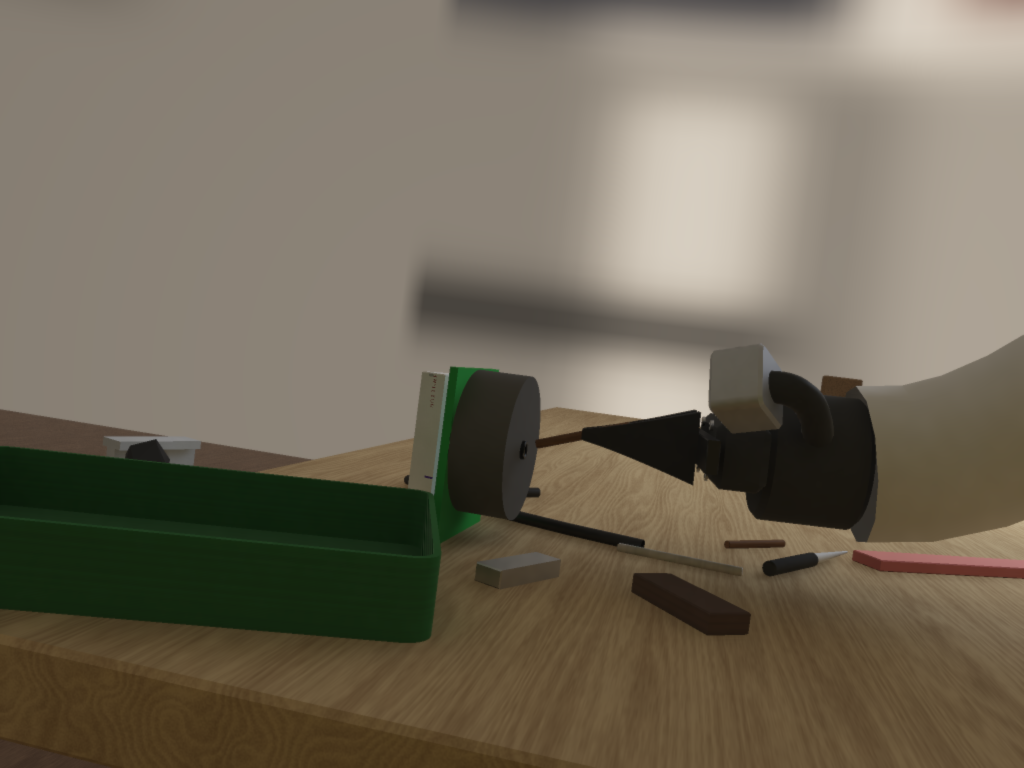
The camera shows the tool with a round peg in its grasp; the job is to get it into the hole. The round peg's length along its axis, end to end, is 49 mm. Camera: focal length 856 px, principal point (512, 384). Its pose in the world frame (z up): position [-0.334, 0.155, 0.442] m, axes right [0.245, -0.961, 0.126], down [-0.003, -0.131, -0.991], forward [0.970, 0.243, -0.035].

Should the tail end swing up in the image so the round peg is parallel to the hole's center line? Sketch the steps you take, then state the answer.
Tip at (536, 444)
20 mm back along its center line: (573, 437)
If it were straight, that would be at (574, 450)
The difference has a component of 12.7 px up in the image
At about 1.95 px/mm, that's 12.7 / 1.95 = 6.5 mm
Its tail end leans asin(6.5 / 20) = 19° that way, so its tip points down in the image
So: No

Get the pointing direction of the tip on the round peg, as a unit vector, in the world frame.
[0.01, 0.94, -0.33]

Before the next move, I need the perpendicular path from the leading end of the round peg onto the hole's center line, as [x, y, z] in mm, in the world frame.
[-0.4, 0.0, -3.9]

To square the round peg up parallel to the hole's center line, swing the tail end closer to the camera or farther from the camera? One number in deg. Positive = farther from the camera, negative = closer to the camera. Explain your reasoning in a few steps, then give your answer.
If it were straight, the round peg would be seen about 78° from end-on
It's seen about 76° from end-on
Its tail end leans 78 - 76 = 2° closer to the camera, so its tip points farther from the camera
So: +2

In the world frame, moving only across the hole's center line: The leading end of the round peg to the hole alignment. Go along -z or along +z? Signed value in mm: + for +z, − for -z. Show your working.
Move down in the image ≈ 3.9 mm, along [-0.11, 0.00, -0.99]
Move farther from the camera ≈ 0.0 mm, along [0.99, 0.00, -0.11]
z: 3.9 × -0.99 + 0.0 × -0.11 = -3.9 mm
So: -3.9

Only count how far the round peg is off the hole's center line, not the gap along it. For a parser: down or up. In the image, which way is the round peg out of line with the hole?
up
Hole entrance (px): (525, 450)
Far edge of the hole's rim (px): (527, 450)
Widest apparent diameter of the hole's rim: 11 px
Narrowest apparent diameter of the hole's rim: 2 px
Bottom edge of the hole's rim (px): (525, 455)
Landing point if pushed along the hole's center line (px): (527, 442)
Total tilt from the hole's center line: 19 degrees
